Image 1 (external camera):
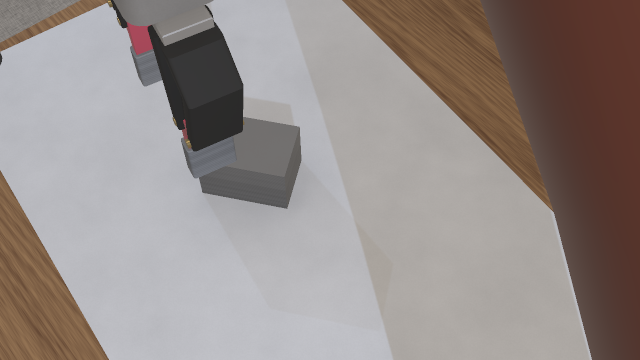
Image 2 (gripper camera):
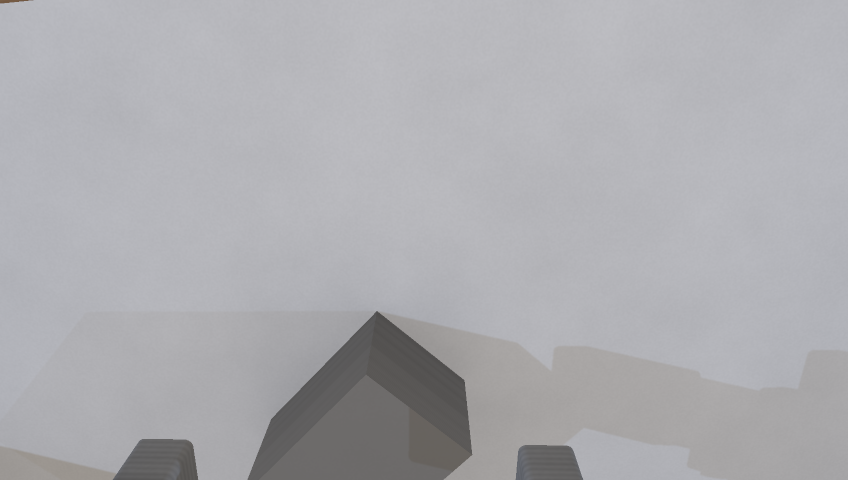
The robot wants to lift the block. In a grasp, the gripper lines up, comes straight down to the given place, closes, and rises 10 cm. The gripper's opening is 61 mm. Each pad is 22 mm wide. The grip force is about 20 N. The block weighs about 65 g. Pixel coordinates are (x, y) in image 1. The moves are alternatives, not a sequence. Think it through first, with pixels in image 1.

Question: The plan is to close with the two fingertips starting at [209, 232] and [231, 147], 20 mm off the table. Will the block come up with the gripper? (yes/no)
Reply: Way in: a finger hits the block at [247, 133].
Answer: no

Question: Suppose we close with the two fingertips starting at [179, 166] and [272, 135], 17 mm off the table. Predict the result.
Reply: Way in: a finger hits the block at [278, 130].
Answer: A finger hits the block on the way in.

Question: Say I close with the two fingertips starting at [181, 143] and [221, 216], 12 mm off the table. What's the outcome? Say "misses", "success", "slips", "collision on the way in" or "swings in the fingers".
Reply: Way in: clear.
The fingers overlap it by 23 mm from their tips.
They meet a corner or a slope.
That's too steep for friction to hold.
Answer: slips

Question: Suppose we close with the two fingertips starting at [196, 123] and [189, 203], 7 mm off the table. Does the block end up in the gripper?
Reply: Way in: clear.
The fingers overlap it by 28 mm from their tips.
They only catch its edge, so the first finger pushes it aside.
Answer: No.

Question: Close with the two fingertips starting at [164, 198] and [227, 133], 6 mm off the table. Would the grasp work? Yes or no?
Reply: Way in: clear.
The fingers overlap it by 29 mm from their tips.
They only catch its edge, so the first finger pushes it aside.
Answer: No
